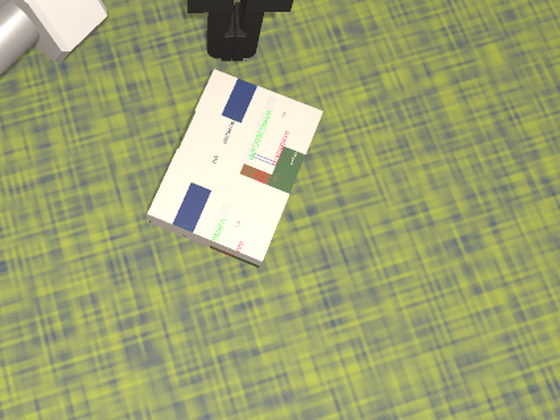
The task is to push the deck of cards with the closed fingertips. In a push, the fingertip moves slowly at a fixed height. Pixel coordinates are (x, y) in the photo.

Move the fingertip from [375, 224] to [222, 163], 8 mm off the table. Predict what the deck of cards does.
It slides along with almost no turn.

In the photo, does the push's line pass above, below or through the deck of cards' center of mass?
Through it

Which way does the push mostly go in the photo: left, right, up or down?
left
